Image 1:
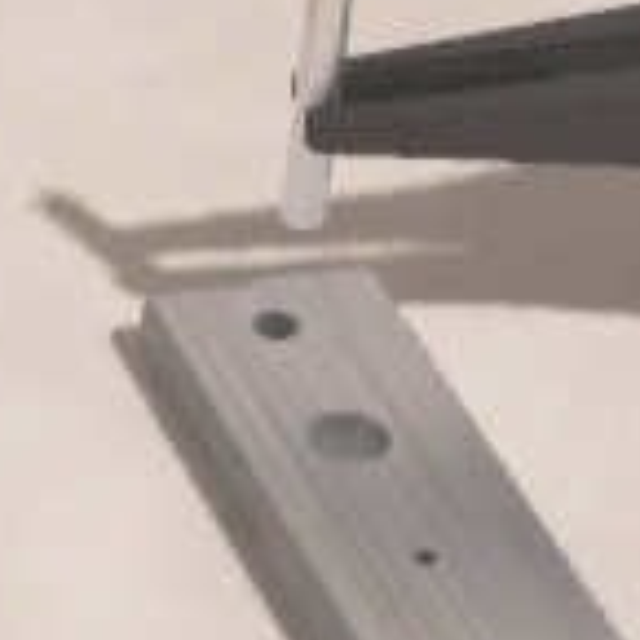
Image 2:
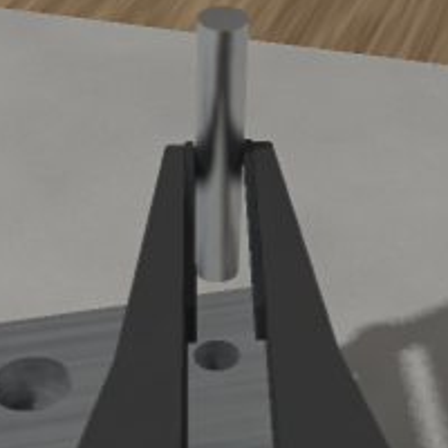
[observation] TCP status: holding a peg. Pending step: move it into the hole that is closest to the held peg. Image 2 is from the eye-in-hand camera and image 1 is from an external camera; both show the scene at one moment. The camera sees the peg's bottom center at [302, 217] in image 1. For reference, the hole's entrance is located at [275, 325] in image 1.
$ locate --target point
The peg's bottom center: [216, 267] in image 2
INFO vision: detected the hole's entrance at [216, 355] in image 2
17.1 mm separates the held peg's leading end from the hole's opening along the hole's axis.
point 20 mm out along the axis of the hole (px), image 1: [284, 199]
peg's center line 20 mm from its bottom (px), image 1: [318, 86]
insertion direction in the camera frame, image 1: [-0.04, 0.91, 0.42]
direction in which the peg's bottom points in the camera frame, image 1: [-0.09, 0.92, 0.38]
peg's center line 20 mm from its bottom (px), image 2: [219, 142]
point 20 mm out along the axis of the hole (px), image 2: [215, 238]
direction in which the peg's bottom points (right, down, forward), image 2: [-0.02, 0.81, 0.58]
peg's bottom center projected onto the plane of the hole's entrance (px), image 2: [217, 367]
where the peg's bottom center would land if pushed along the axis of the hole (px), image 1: [294, 324]
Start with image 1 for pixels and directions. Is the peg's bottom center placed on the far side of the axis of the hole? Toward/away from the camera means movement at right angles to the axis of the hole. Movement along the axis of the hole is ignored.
yes
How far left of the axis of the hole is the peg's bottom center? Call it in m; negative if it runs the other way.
-0.003
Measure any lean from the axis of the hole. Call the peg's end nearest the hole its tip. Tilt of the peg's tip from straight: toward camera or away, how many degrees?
Toward, 2°
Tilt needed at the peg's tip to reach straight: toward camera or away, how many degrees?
Away, 2°
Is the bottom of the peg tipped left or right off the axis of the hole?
left
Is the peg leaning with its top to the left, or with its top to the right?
Top to the right
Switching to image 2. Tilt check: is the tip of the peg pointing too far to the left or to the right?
left
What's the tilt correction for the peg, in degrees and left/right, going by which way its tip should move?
2° right
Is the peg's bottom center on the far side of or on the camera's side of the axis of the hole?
camera's side
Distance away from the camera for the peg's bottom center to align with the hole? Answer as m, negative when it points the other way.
+0.003
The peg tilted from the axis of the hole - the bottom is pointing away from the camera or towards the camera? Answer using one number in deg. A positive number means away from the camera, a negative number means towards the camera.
+3
